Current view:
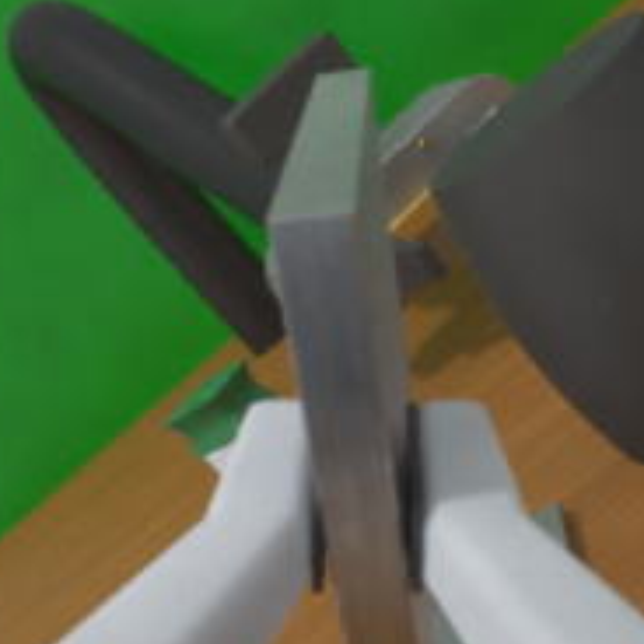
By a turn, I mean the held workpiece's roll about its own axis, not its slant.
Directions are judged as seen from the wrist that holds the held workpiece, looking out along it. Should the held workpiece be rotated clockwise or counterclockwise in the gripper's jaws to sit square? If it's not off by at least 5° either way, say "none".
Clockwise
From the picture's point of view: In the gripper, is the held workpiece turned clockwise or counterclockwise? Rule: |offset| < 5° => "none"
Counterclockwise
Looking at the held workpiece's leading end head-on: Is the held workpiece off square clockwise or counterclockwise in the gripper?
Clockwise
